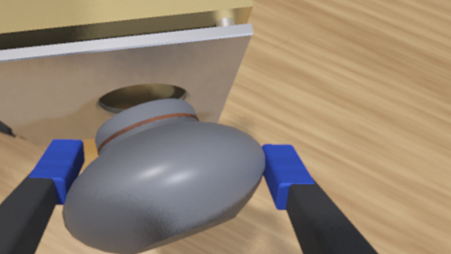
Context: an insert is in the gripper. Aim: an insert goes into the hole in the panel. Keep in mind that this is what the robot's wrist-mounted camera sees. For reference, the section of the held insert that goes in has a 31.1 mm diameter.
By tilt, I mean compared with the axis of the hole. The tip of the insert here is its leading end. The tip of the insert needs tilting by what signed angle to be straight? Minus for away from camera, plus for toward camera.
+3°

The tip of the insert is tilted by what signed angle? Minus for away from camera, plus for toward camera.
-3°

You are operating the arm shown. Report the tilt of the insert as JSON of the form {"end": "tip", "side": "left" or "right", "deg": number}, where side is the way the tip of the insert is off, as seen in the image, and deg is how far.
{"end": "tip", "side": "left", "deg": 12}

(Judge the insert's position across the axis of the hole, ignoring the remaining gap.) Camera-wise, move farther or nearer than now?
Farther

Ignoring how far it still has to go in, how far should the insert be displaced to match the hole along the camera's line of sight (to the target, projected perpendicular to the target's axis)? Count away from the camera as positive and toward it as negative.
+18.8 mm
